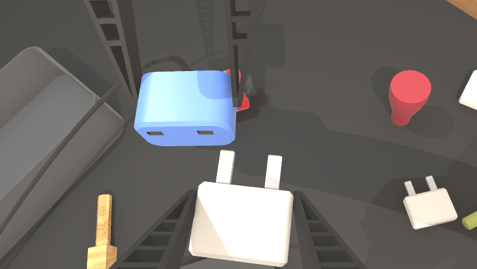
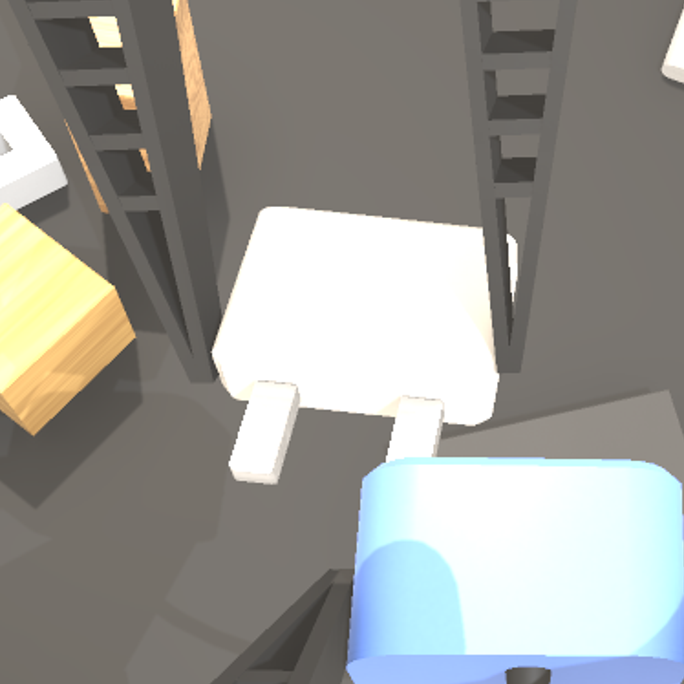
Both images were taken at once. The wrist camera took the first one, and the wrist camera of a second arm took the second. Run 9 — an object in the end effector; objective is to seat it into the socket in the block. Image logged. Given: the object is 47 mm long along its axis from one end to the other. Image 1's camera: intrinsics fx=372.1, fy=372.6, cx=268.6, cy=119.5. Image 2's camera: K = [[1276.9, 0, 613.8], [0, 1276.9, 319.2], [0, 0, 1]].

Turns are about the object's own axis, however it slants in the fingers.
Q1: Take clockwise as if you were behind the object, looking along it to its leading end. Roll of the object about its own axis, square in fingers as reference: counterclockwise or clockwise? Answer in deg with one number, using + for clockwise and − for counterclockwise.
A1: -5

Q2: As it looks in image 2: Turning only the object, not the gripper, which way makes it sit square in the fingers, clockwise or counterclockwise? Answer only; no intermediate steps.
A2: Counterclockwise

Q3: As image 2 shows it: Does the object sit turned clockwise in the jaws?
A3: Yes

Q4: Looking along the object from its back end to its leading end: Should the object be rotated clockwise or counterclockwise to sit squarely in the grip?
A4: Clockwise
